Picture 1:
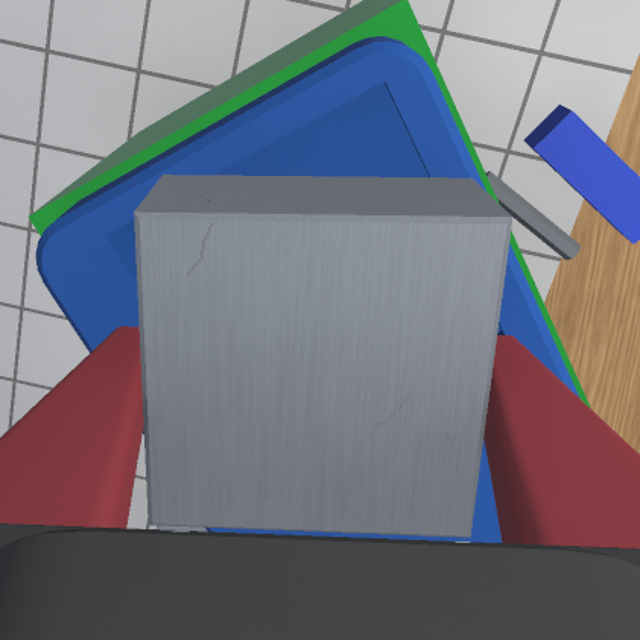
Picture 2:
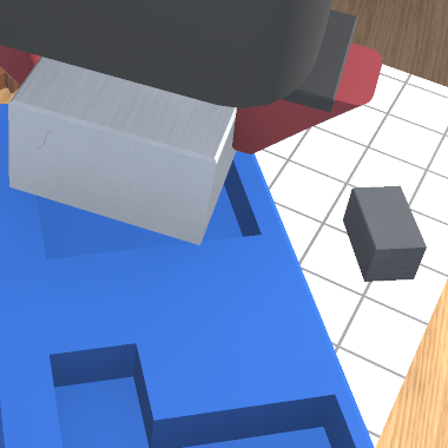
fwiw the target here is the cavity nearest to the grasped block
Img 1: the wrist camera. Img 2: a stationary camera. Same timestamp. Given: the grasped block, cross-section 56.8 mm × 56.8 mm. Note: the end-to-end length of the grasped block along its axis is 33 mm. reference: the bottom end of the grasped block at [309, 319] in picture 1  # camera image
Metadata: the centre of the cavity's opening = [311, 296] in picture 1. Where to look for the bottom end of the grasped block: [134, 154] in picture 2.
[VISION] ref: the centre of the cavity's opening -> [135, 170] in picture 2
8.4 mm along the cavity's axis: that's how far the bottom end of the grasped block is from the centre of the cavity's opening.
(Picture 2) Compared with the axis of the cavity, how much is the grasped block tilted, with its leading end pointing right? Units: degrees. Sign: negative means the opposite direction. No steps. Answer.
-2
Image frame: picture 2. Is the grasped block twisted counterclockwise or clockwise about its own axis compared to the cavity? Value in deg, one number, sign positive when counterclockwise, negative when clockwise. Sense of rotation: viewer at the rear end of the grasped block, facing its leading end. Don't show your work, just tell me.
-29
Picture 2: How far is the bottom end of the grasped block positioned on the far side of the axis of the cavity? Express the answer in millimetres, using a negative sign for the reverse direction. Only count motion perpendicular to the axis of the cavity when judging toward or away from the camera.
-1.6
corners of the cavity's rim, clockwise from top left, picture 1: [104, 235], [384, 80], [515, 357], [251, 471]
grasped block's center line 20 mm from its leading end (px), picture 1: [311, 357]
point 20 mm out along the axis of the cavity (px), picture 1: [309, 332]
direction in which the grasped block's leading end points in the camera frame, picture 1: [0.07, -0.39, 0.92]
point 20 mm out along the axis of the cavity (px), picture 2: [138, 121]
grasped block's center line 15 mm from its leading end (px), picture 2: [138, 116]
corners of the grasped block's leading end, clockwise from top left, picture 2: [81, 78], [243, 123], [197, 244], [13, 188]
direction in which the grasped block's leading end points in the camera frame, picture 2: [-0.08, 0.72, 0.69]
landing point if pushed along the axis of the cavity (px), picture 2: [133, 173]
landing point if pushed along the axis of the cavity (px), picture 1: [310, 304]
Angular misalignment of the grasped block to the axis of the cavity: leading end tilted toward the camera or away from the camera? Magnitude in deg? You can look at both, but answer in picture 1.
away, 1°
